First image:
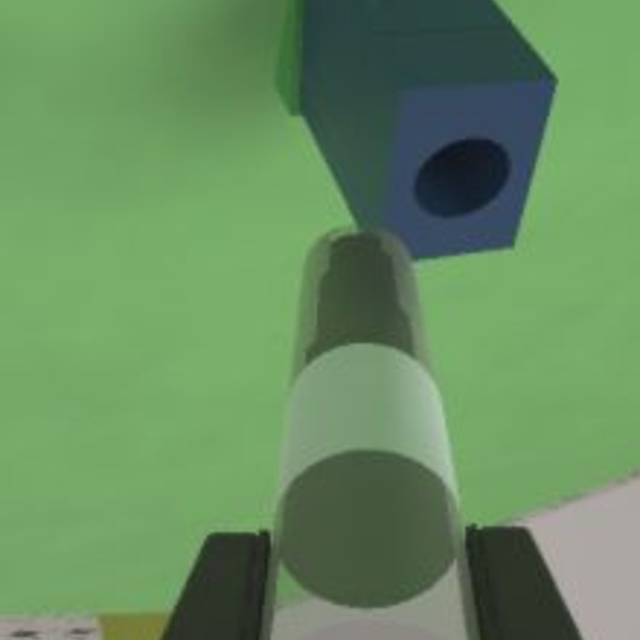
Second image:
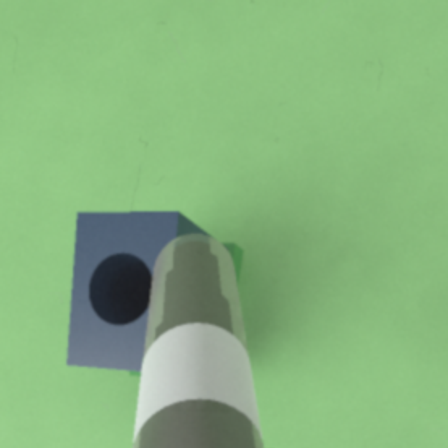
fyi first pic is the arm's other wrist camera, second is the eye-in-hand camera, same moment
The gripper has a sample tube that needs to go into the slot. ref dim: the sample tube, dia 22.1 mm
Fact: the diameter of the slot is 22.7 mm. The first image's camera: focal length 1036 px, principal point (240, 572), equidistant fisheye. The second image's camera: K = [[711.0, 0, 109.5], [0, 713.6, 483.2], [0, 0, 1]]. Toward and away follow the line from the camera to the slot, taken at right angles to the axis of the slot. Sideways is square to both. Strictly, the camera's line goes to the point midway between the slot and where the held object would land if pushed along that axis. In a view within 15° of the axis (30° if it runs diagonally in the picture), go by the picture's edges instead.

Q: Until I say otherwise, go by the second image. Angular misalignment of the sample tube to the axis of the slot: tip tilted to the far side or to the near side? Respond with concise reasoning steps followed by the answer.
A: Tip at (193, 273)
50 mm back along its center line: (195, 349)
If it were straight, that would be at (126, 238)
The difference has a component of 93.4 px to the near side
At about 4.35 px/mm, that's 93.4 / 4.35 = 21.5 mm
Its rear end leans asin(21.5 / 50) = 25° that way, so its tip points to the far side
Final answer: Far side
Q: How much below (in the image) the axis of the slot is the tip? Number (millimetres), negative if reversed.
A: -12.2
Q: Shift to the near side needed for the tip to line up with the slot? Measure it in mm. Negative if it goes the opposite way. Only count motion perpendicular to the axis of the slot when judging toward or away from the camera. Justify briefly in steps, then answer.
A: The second image: tip at (193, 273), slot at (120, 289)
The first image: tip at (358, 276), slot at (462, 178)
Let g be the gap along the axis, d the offset away from the second image's camera, and s the offset downward in the second image
s ≈ -12.2 mm
In the second image it looks -17.8 mm out along the axis: 0.4 g + 0.91 d + 0.06 s = -17.8
In the first image it looks 6.3 mm out along the axis: 0.73 g + 0.53 d - 0.43 s = 6.3
Solving: g = 22.1 mm, d = -28.5 mm
Final answer: -28.5
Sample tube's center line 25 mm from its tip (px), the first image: (360, 321)
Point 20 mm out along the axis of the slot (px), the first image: (499, 240)
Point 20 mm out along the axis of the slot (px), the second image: (94, 280)
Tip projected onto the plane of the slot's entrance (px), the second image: (214, 284)
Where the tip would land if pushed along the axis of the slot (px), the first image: (325, 204)
